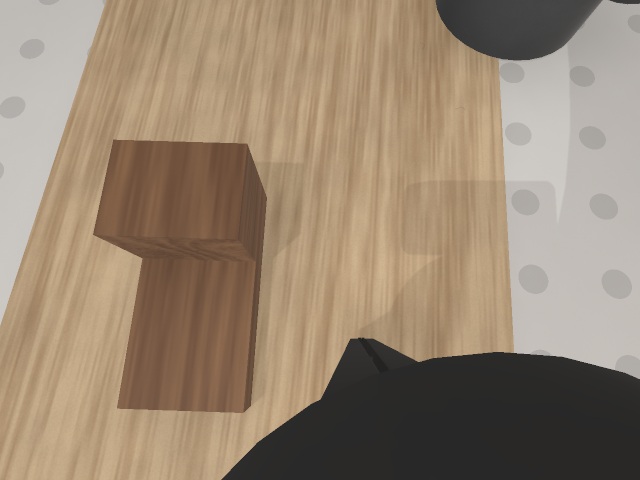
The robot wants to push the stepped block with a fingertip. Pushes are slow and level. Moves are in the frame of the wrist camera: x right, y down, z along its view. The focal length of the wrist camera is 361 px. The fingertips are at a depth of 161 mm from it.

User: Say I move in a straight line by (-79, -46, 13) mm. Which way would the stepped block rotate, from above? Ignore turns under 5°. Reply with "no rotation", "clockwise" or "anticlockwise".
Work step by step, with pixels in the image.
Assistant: The push goes from (361, 351) to (194, 247).
In the image, it goes mostly left.
The center of mass is at (196, 253). Projected to the push's height, it's at (204, 259).
The push's line passes through the center of mass.
Pushing left, through the center of mass, slides it with almost no turn.
Answer: no rotation

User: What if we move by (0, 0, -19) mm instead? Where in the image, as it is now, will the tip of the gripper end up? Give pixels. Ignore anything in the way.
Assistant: (367, 367)
